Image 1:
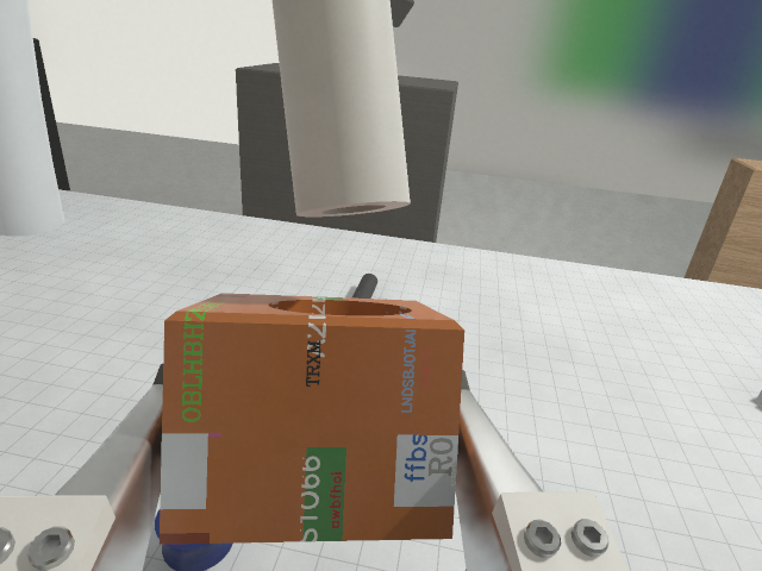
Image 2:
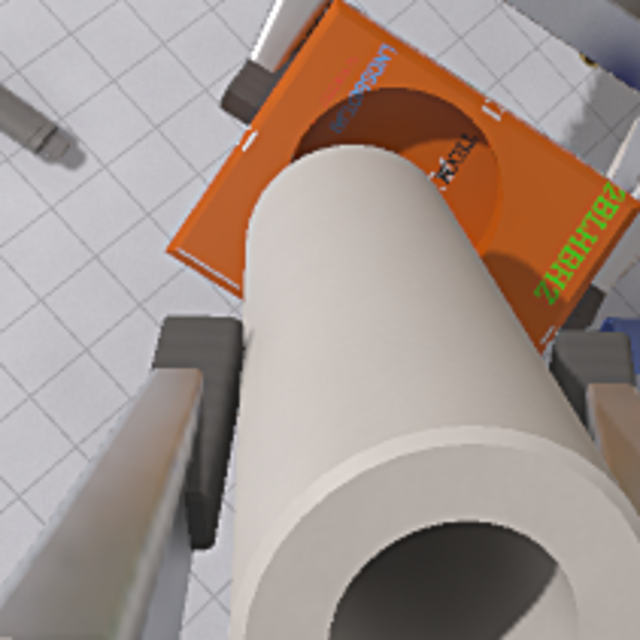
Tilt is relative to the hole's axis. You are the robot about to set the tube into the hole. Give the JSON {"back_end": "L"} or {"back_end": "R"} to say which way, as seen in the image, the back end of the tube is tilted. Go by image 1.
{"back_end": "L"}
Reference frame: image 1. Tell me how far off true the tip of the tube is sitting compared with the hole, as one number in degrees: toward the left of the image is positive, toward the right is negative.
-9°
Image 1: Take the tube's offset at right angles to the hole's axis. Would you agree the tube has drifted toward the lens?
No
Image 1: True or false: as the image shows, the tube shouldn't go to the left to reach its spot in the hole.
False
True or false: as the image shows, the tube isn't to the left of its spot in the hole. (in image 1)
True
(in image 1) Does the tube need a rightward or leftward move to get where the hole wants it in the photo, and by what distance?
Leftward, 2 mm
